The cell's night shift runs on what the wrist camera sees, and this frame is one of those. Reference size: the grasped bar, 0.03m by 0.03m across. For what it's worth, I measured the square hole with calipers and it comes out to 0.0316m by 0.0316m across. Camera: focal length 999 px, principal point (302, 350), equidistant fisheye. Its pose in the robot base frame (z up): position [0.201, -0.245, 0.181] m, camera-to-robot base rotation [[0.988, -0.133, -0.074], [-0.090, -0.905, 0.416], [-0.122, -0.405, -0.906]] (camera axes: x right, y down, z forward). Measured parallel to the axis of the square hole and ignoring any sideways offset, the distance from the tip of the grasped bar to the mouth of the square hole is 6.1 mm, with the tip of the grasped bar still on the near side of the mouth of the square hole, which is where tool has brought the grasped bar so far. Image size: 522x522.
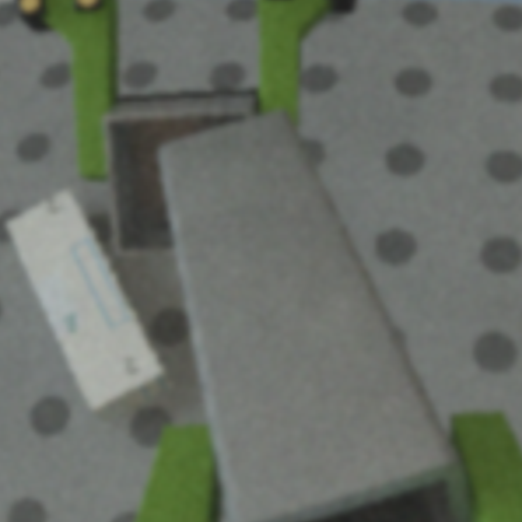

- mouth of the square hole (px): (180, 184)
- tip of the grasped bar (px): (238, 184)
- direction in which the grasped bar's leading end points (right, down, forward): [-0.20, -0.57, 0.80]
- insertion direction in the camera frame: [0.02, -0.39, 0.92]
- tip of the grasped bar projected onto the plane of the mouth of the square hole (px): (240, 178)
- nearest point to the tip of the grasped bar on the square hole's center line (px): (176, 190)

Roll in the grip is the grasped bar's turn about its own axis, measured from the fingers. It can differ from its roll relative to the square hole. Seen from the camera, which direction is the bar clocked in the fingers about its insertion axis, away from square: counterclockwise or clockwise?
counterclockwise

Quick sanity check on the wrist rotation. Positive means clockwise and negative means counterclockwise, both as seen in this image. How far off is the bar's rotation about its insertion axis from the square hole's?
-11.6°

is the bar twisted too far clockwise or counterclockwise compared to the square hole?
counterclockwise

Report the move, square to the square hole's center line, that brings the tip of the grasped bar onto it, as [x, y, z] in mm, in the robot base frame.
[-14.1, 0.6, 0.6]

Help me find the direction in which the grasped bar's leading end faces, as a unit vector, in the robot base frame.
[-0.18, 0.86, -0.47]

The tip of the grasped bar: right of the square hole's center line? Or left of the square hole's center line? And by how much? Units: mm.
right, 14 mm

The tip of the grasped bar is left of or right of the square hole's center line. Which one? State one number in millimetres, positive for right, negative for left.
14

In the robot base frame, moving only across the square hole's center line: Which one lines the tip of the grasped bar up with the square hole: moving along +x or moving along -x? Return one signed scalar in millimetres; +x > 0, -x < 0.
-14

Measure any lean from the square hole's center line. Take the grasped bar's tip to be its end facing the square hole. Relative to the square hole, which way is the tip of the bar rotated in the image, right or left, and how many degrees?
Left, 12.3 degrees

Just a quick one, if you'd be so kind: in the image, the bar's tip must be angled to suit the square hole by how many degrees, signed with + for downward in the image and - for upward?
+12.5°

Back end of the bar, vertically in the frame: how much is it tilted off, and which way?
12.5°, down
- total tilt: 17.7°
